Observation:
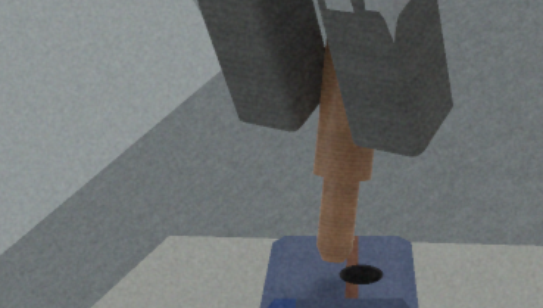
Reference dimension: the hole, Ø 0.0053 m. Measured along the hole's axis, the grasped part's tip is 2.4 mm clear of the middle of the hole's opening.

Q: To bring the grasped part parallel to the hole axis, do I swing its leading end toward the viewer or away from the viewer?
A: away
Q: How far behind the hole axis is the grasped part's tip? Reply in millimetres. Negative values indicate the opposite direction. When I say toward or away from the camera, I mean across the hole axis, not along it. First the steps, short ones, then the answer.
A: Leading end at (333, 260), hole at (361, 274)
Gap along the axis ≈ 2.4 mm
Pushed straight in, it lands at (333, 276)
Its miss has a component of 2.0 px toward the viewer
Scale that way ≈ 3.51 px/mm
Offset = 2.0 / 3.51 = 0.6 mm
Answer: -0.6
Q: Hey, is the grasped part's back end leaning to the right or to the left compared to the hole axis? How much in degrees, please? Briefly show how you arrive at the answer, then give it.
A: Leading end at (333, 260)
10 mm back along its center line: (341, 183)
If it were straight, that would be at (332, 187)
The difference has a component of 9.0 px to the right
At about 8.0 px/mm, that's 9.0 / 8.0 = 1.1 mm
Its back end leans asin(1.1 / 10) = 6° that way, so its leading end points to the left
Answer: right, 6 degrees
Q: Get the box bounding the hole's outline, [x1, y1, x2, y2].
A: [341, 265, 381, 283]
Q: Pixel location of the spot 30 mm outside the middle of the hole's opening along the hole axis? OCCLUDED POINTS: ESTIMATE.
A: (361, 44)
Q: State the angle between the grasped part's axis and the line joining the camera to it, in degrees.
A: 78 degrees
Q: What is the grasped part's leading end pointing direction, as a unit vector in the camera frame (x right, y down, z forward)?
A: [-0.11, 0.97, 0.21]
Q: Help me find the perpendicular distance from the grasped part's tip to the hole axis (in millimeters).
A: 3.7 mm
